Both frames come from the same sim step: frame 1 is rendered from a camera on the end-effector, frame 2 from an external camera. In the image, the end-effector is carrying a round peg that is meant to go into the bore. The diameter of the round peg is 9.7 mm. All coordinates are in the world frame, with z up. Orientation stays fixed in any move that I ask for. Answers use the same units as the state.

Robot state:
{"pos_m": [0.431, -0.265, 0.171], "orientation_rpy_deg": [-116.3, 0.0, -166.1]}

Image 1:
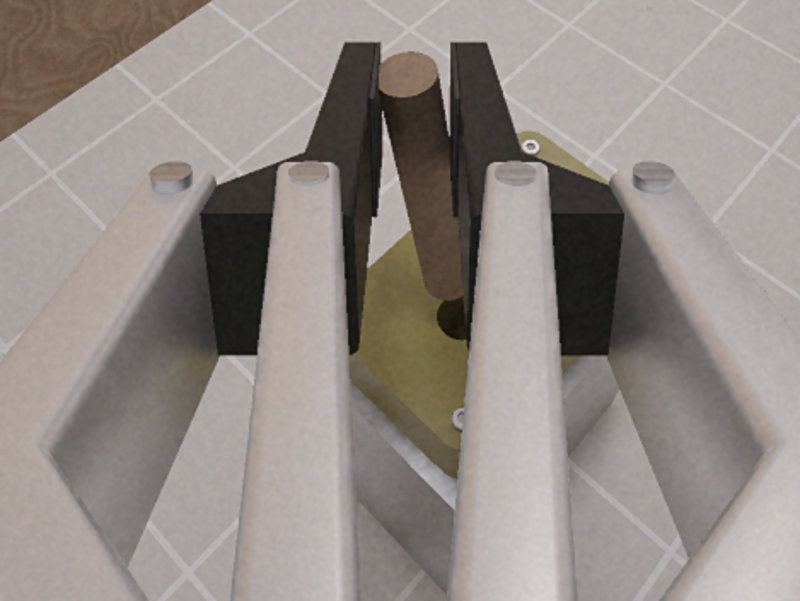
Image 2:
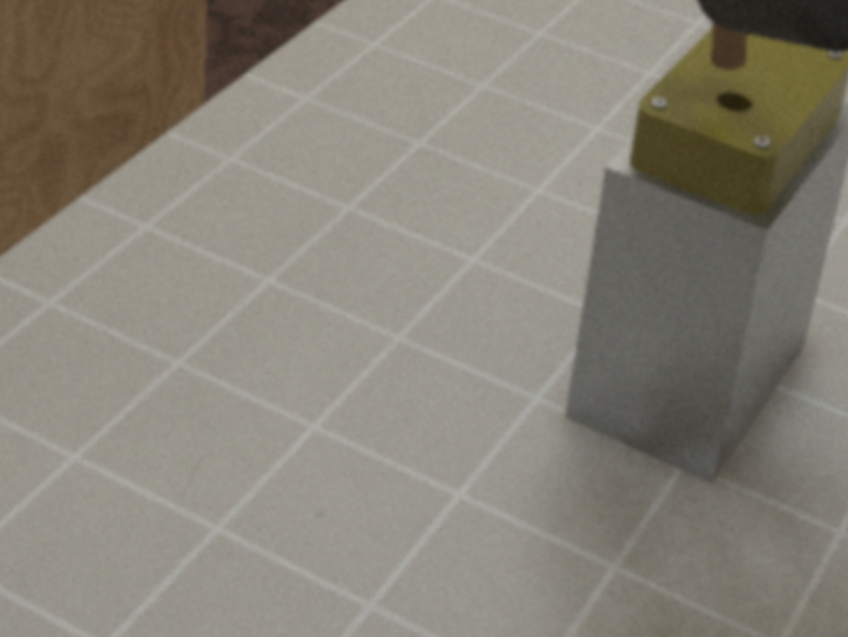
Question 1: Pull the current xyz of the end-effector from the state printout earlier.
[0.431, -0.265, 0.171]
